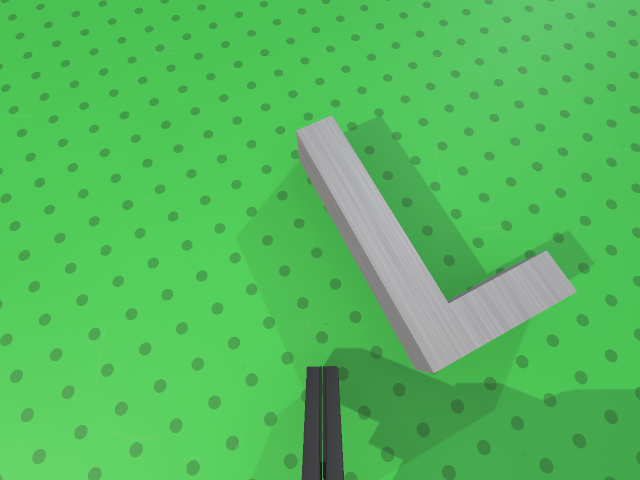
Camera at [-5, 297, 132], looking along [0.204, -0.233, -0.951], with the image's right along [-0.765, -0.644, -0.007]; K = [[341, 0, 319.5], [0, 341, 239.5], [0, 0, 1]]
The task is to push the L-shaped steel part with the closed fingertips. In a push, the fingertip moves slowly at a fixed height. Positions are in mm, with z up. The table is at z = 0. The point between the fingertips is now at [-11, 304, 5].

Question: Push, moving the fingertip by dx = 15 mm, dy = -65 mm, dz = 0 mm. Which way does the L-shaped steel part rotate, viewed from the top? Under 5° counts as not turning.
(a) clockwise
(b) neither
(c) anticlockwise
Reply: a

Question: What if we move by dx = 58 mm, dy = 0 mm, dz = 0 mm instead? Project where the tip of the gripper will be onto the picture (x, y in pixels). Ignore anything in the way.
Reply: [206, 273]

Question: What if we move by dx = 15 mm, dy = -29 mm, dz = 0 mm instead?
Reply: [340, 287]

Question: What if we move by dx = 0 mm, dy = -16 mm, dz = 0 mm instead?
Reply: [350, 342]
